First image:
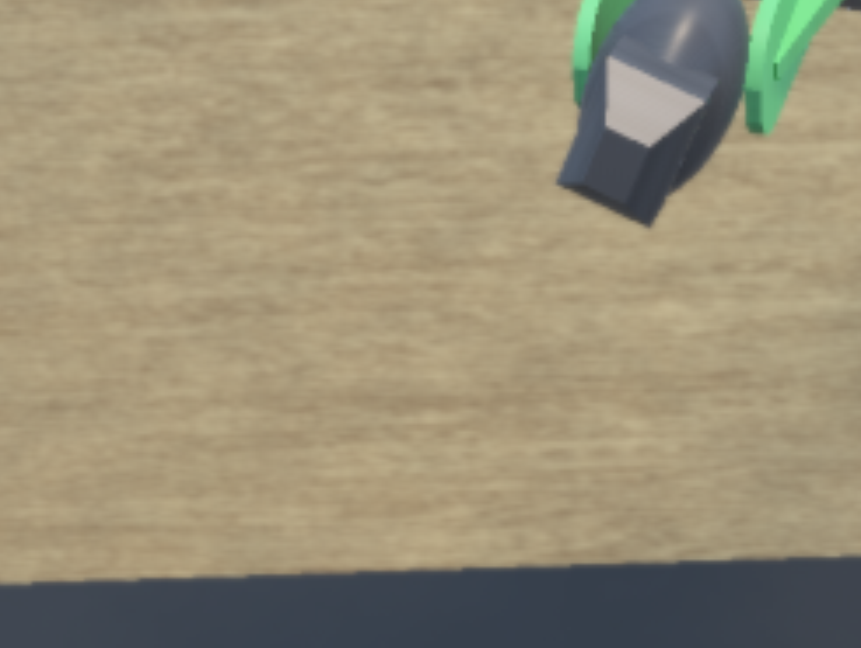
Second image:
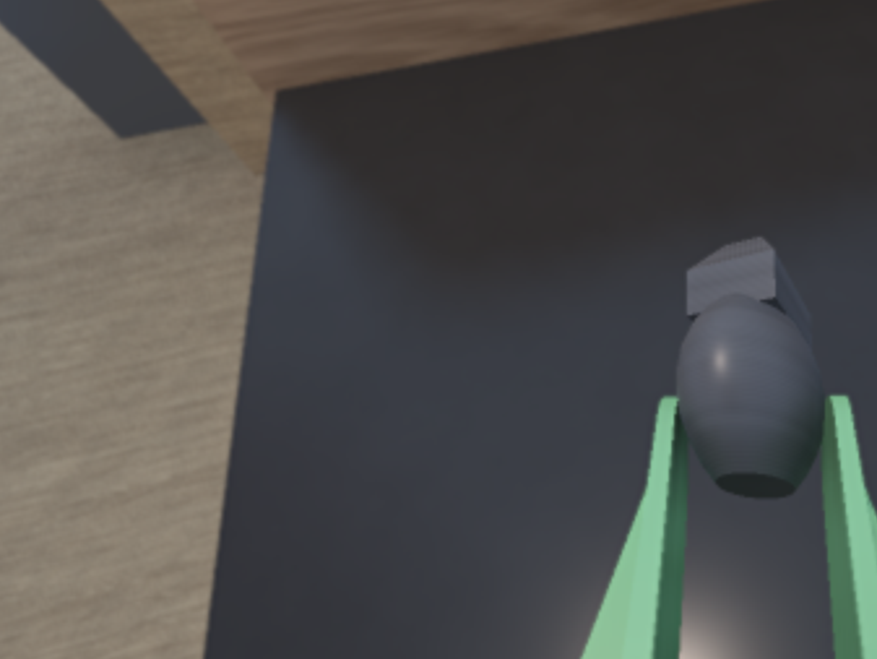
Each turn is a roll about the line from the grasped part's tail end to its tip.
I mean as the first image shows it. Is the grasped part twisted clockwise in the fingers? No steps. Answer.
Yes
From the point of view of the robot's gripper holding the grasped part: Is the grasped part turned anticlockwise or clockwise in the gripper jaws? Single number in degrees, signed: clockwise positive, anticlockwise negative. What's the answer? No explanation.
-20
